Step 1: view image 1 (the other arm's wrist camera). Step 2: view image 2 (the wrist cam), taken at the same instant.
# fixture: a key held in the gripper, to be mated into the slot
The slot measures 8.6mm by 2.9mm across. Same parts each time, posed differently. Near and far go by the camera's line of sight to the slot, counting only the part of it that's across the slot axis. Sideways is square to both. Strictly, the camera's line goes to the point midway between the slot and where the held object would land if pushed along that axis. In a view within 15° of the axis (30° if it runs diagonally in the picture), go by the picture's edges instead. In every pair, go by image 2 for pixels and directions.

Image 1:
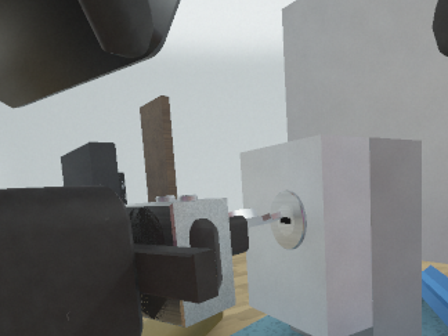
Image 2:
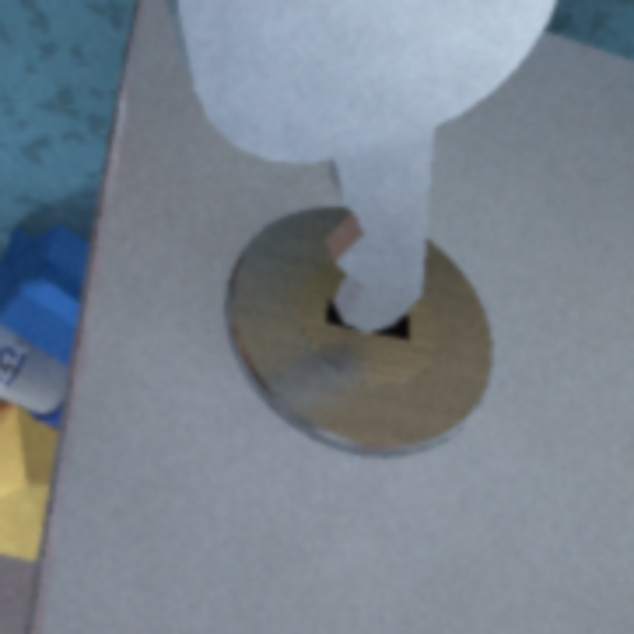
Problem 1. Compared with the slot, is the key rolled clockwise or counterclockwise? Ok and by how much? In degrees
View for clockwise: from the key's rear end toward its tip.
Counterclockwise, 23°
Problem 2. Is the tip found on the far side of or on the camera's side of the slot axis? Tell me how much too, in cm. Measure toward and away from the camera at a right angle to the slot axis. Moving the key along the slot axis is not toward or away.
Camera's side, 0.23 cm
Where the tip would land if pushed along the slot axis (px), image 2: (361, 338)
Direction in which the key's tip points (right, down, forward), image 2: [0.00, 0.47, 0.88]

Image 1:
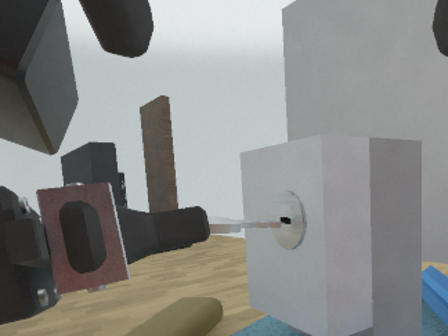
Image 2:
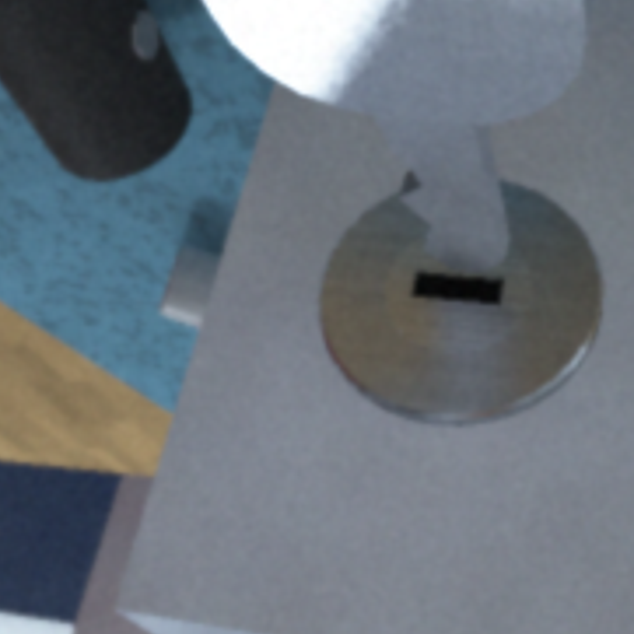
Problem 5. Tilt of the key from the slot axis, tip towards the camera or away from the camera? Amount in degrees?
Away, 5°
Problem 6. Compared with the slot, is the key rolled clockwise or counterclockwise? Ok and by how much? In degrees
Clockwise, 6°
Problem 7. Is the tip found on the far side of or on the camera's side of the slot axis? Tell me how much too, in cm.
Far side, 0.14 cm
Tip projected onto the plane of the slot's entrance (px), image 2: (469, 274)
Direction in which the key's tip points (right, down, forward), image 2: [0.22, 0.33, 0.92]

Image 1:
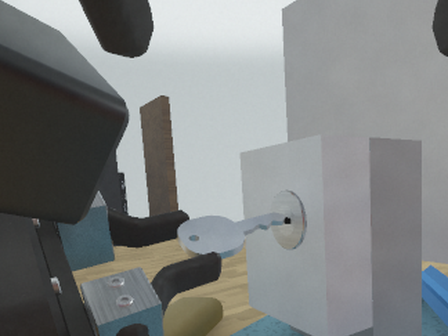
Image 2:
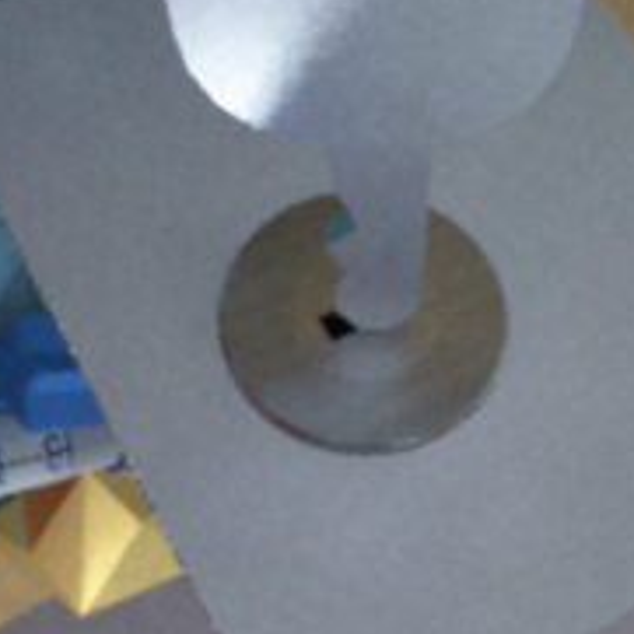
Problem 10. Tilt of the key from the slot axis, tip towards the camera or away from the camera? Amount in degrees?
Towards, 6°
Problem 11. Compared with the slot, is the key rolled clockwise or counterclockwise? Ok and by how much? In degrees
Clockwise, 30°
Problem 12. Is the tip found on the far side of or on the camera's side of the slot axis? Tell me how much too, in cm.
Camera's side, 0.10 cm
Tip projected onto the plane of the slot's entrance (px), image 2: (374, 322)
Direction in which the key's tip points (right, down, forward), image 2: [0.00, 0.47, 0.88]
